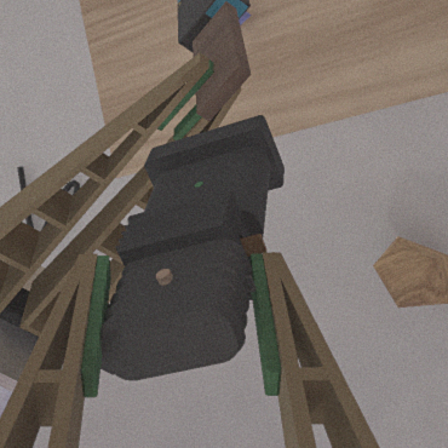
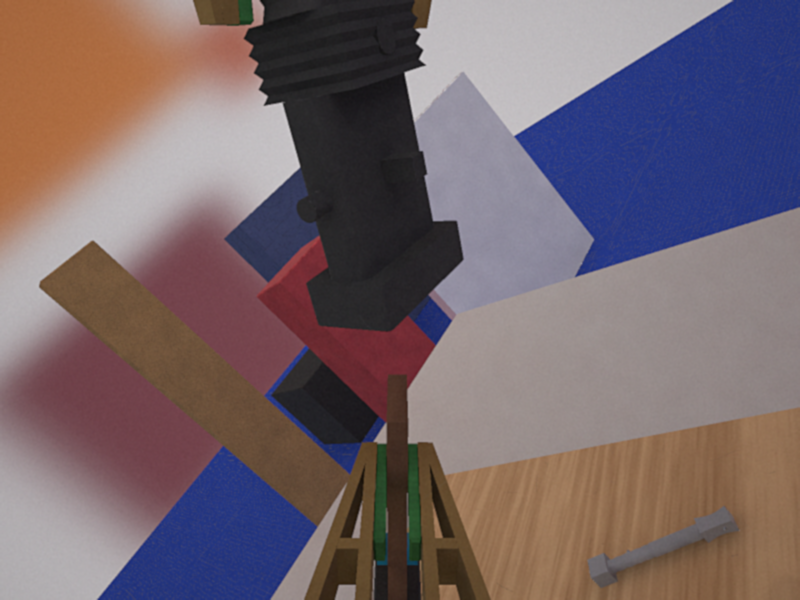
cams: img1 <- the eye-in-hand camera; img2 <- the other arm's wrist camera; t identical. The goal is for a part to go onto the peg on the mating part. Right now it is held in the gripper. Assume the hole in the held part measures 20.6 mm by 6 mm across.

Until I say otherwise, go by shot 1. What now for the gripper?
Tilt the part's back end 9 deg right and 8 deg farther from the camera, pivoting on its leading end. Twist it 30 deg counterclockwise, as seen from its back end. Move the part 3.9 mm right and 3.5 mm closer to the camera. Then push it straight on.
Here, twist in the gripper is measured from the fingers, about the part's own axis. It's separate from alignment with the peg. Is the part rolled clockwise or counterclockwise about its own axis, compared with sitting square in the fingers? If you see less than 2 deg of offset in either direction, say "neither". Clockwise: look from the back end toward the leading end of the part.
Counterclockwise
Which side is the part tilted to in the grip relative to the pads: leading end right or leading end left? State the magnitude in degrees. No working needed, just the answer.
Right, 10 deg
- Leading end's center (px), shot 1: (217, 159)
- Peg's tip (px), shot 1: (223, 94)
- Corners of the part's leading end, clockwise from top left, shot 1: (149, 148), (263, 113), (286, 170), (173, 201)
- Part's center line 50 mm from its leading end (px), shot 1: (185, 278)
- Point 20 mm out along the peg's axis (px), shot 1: (228, 130)
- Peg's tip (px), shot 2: (397, 396)
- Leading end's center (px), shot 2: (395, 290)
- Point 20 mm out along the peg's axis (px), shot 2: (397, 314)
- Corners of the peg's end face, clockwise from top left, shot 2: (387, 374), (406, 374), (408, 422), (386, 422)
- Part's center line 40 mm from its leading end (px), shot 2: (344, 72)
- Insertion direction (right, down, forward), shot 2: [0.00, 0.92, 0.40]
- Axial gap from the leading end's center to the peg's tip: 27.3 mm
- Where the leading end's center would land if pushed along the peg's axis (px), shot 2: (395, 410)
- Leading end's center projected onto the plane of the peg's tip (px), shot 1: (211, 106)
